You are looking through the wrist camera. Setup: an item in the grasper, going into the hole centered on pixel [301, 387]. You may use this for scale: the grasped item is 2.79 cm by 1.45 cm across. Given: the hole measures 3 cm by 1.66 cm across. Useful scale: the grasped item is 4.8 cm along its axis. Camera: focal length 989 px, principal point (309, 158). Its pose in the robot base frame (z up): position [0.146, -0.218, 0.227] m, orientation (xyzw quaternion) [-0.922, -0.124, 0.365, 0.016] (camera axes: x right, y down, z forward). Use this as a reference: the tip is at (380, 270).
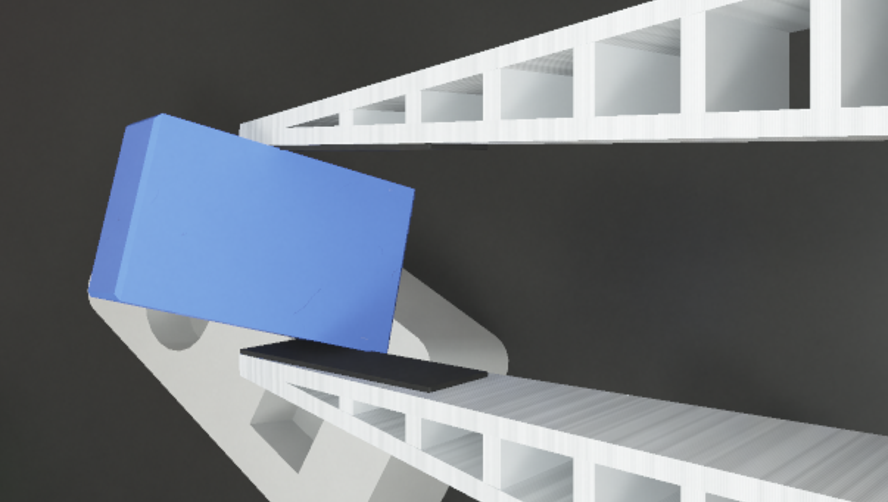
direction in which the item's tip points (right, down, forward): [0.85, 0.26, 0.45]
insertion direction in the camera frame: [0.67, 0.12, 0.73]
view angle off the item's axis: 57°
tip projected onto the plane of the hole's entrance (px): (435, 274)
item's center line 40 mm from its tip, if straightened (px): (207, 260)
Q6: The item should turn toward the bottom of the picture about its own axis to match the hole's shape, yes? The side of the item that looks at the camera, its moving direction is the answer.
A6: yes
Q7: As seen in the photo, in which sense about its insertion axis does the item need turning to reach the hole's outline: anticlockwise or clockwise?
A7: clockwise
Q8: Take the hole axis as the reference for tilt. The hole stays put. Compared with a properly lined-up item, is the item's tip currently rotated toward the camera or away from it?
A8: The tip is rotated 18° toward the camera.
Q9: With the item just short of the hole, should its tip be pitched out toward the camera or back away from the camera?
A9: Back away from the camera
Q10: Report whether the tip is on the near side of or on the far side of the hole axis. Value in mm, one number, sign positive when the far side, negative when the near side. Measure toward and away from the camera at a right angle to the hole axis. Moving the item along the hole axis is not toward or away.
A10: -33.8
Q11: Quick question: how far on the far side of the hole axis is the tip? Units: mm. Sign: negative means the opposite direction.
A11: -33.8
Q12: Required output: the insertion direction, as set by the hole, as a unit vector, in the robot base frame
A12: [0.00, 0.00, -1.00]
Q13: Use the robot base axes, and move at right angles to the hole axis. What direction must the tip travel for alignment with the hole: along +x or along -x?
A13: -x
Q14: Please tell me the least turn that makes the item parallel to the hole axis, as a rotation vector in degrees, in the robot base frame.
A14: [4, 20, 0]
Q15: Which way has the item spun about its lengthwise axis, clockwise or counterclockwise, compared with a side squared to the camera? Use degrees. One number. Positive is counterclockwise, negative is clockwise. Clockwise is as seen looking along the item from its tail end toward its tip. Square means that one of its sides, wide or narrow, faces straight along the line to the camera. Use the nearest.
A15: 7
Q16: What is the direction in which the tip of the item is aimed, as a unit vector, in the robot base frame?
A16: [0.35, -0.07, -0.93]
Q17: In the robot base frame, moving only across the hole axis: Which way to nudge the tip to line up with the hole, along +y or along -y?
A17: -y
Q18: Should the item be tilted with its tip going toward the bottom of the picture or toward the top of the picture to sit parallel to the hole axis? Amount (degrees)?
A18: up, 11°
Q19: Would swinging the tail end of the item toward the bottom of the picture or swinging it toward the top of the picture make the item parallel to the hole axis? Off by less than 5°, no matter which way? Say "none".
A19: down
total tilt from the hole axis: 21°
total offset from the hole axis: 39.9 mm
